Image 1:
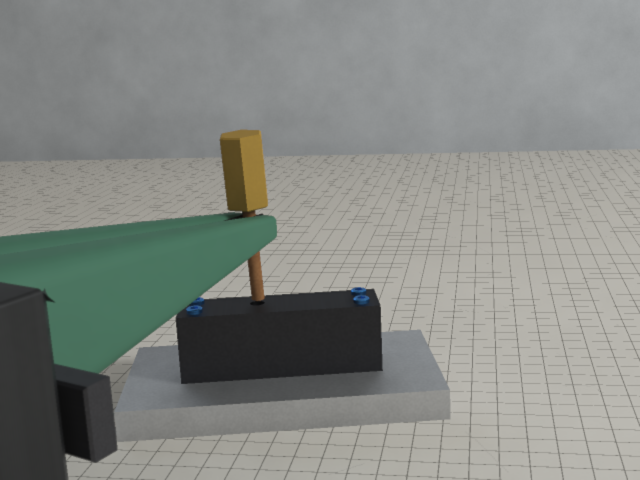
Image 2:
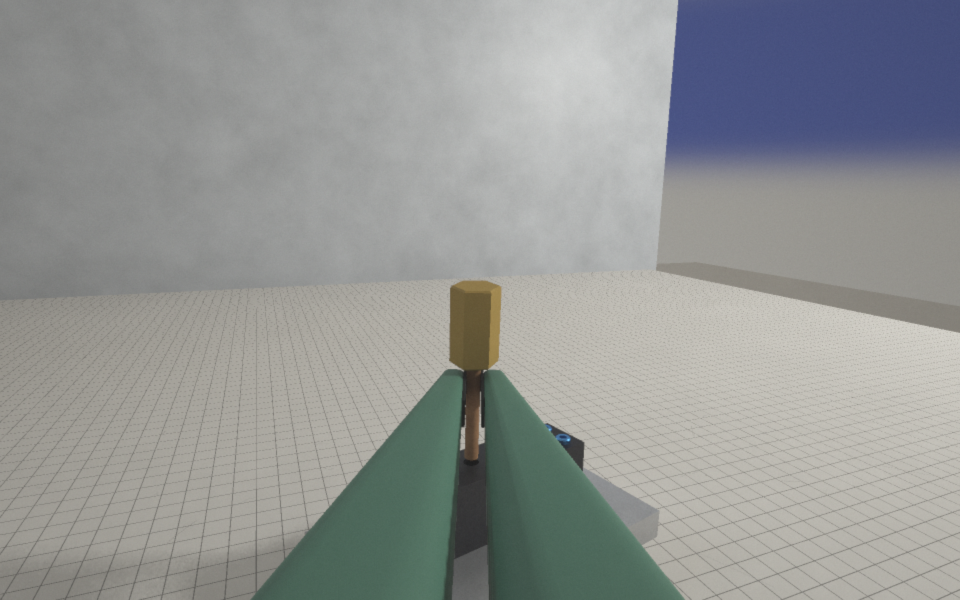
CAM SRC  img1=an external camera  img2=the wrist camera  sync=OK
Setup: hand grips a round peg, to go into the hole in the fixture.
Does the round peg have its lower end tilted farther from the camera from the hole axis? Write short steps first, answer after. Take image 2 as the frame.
If it were straight, the round peg would be seen about 62° from end-on
It's seen about 58° from end-on
Its upper end leans 62 - 58 = 4° closer to the camera, so its lower end points farther from the camera
So: yes
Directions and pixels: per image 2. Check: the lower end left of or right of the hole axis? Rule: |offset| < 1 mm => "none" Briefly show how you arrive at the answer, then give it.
Lower end at [471, 456], hole at [471, 461]
Gap along the axis ≈ 1.5 mm
Pushed straight in, it lands at [471, 460]
Its miss has a component of 0.2 px right
Scale that way ≈ 3.32 px/mm
Offset = 0.2 / 3.32 = 0.1 mm
So: none
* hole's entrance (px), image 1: [257, 303]
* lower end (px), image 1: [258, 298]
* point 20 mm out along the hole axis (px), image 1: [253, 242]
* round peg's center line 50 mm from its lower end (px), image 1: [241, 144]
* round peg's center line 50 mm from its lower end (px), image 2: [475, 296]
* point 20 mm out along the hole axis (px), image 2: [472, 399]
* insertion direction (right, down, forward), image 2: [-0.02, 0.98, 0.20]
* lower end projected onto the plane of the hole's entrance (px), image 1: [258, 302]
